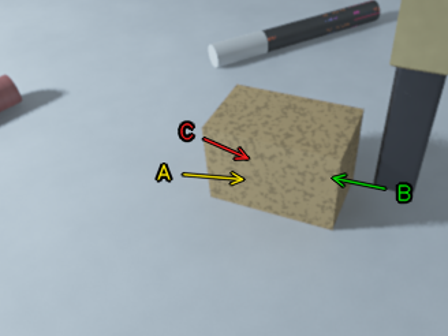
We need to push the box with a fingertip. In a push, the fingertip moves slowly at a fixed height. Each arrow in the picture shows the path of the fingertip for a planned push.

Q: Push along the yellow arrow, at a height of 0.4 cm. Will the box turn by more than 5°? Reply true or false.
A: false
